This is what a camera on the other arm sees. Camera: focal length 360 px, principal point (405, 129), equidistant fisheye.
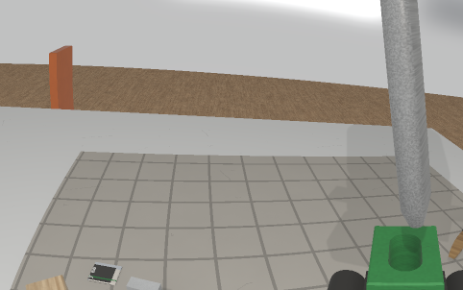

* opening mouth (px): (405, 251)
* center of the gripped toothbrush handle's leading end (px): (418, 218)
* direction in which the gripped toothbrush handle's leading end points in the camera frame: [0.08, 0.95, 0.30]
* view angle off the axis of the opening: 53.5°
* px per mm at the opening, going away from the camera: 2.9
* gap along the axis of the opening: 8 mm
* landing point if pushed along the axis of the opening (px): (417, 251)
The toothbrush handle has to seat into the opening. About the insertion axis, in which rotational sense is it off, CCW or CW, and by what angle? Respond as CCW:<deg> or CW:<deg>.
CW:12.3
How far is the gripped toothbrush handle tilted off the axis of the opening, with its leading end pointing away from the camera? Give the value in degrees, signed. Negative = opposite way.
0.4
